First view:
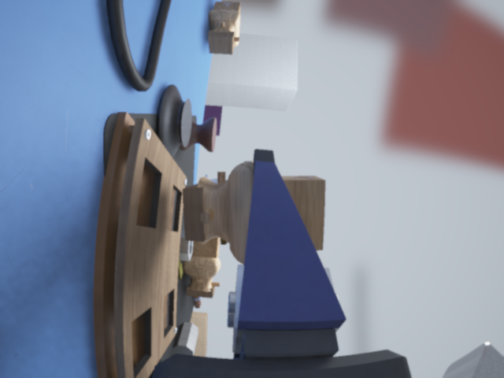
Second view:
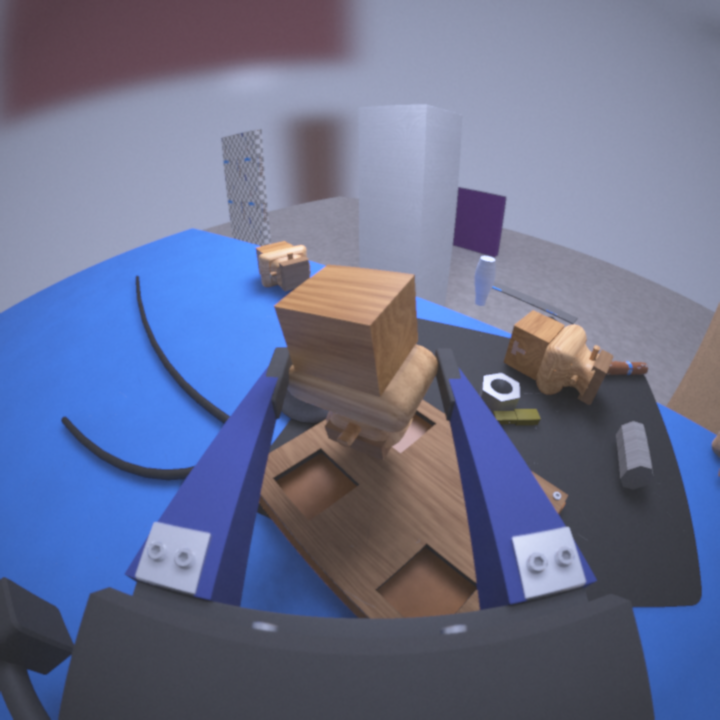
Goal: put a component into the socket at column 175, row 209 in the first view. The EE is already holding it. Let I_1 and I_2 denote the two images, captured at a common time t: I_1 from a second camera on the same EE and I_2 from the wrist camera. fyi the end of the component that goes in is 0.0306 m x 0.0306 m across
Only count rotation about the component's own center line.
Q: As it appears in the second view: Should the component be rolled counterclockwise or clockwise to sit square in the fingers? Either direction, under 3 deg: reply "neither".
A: Counterclockwise
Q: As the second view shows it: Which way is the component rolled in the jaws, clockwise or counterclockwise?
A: Clockwise
